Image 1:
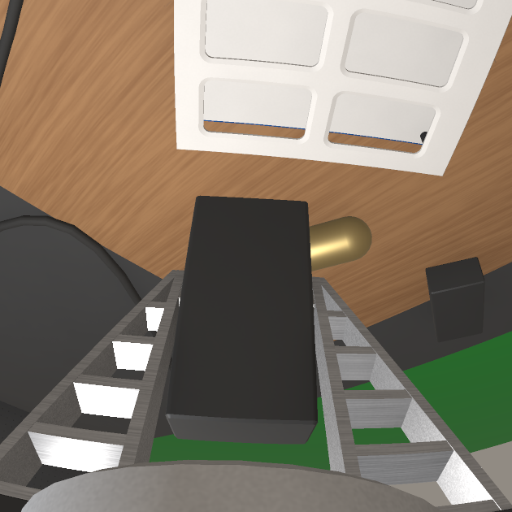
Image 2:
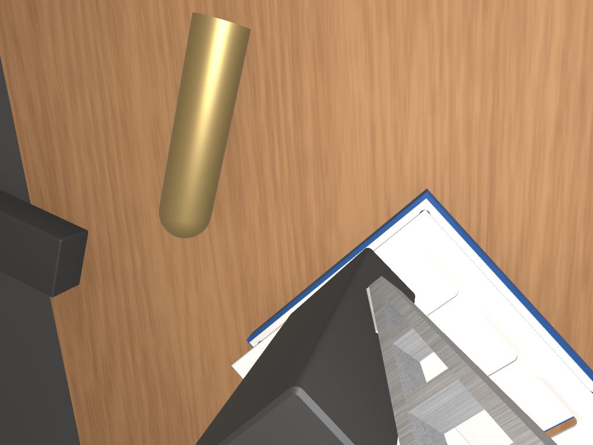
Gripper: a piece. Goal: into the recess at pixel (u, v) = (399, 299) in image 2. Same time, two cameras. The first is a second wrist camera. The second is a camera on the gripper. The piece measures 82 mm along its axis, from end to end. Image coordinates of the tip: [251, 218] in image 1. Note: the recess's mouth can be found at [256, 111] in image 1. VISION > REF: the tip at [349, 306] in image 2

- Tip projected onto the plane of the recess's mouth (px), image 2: [366, 266]
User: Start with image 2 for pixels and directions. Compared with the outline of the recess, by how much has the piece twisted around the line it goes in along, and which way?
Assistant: Anticlockwise, 2°.
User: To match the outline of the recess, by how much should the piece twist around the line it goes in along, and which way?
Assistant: Clockwise, 2°.
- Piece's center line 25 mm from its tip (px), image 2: [334, 340]
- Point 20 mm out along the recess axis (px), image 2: [396, 319]
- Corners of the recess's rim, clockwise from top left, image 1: [203, 81], [313, 90], [303, 141], [203, 132]
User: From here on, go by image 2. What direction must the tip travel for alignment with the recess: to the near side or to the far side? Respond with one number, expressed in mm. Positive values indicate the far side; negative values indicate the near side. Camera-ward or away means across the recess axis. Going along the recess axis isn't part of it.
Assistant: 10.0
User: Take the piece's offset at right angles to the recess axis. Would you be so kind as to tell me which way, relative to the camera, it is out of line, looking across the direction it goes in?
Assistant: Toward the camera
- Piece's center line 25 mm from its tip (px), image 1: [248, 271]
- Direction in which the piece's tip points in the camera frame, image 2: [0.30, -0.23, 0.93]
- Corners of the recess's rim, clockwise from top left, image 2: [343, 305], [419, 246], [461, 293], [381, 348]
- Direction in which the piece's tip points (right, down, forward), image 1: [0.01, -0.79, 0.61]
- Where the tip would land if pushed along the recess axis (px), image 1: [255, 149]
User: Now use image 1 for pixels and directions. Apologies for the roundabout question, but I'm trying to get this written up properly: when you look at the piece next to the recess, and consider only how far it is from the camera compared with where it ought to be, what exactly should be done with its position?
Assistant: Move it closer to the camera
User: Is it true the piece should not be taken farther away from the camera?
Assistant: Yes
